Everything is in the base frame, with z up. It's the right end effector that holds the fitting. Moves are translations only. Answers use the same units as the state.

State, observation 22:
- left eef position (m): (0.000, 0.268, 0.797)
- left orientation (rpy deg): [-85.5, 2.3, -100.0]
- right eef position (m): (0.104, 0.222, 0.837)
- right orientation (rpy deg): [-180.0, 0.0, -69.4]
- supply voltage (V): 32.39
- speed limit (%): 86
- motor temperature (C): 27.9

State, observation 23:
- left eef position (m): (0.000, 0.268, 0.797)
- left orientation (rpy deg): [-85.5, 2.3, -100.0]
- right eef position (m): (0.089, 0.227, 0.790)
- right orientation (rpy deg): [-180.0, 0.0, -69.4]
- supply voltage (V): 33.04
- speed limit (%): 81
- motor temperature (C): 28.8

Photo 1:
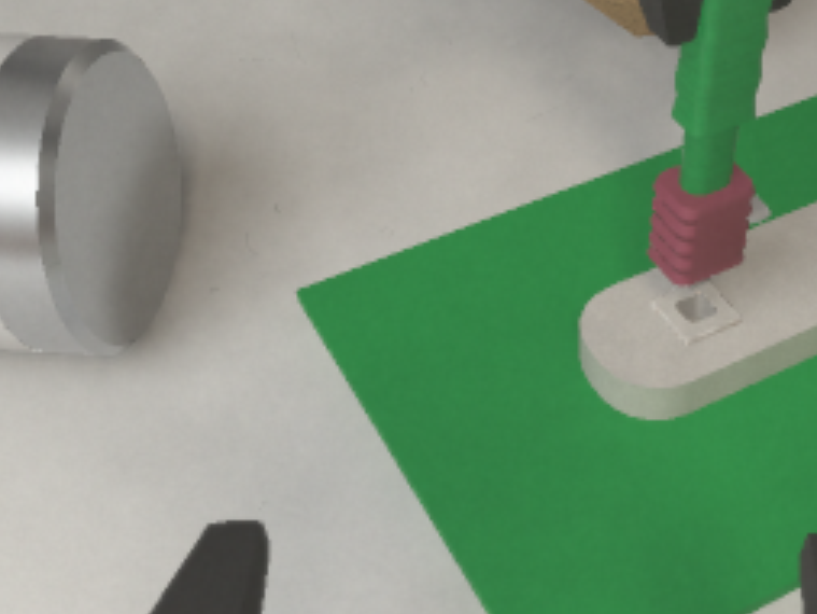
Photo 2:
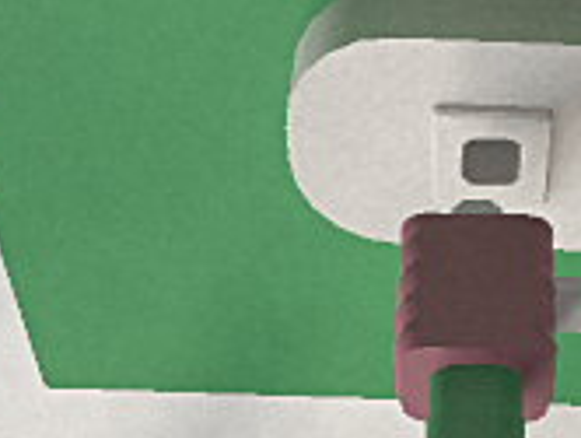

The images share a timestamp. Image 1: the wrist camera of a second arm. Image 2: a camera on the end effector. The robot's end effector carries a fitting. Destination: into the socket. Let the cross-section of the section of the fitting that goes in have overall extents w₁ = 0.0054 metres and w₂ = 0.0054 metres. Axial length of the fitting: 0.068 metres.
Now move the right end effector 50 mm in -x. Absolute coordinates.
(0.039, 0.227, 0.790)

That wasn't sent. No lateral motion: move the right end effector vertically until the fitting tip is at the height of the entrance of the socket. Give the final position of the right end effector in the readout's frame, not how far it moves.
(0.089, 0.227, 0.783)

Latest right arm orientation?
[-180.0, 0.0, -69.4]
